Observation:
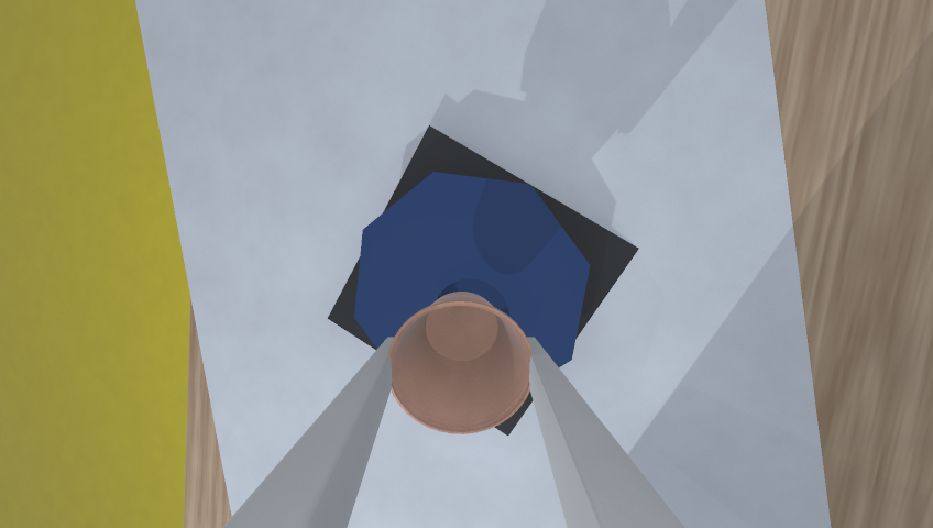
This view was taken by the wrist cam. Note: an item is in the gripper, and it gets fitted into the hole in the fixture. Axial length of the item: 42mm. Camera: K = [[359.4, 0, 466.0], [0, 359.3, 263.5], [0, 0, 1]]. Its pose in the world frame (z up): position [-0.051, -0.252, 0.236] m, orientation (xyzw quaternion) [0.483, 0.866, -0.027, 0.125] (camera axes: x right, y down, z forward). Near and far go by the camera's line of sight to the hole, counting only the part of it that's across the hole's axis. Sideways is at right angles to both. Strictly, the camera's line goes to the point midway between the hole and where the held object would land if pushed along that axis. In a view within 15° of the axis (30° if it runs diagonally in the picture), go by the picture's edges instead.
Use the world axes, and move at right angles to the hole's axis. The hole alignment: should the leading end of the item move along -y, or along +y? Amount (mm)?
1.3 mm +y
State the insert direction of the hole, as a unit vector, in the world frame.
[0.00, -0.09, -1.00]
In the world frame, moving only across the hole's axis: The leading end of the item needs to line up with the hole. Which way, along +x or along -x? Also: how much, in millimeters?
2.6 mm +x
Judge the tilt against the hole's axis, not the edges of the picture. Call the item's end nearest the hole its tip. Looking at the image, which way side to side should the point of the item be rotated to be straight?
Right
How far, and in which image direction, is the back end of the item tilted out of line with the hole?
12° to the right
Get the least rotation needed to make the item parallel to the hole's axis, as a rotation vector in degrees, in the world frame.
[12, -1, 0]
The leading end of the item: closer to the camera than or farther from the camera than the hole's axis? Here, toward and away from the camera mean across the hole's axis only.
Closer
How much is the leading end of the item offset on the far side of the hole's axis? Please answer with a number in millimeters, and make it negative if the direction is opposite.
-2.6
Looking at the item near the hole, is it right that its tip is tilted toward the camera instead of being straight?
Yes
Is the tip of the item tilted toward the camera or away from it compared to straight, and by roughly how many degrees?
Toward the camera, 2°
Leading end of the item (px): [461, 327]
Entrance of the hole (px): [470, 316]
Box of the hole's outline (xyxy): [433, 279, 508, 353]
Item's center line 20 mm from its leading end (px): [461, 345]
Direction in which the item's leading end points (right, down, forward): [0.00, -0.25, 0.97]
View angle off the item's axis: 24°
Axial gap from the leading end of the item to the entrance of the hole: 31.7 mm
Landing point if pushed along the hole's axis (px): [471, 311]
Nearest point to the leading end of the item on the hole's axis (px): [461, 332]
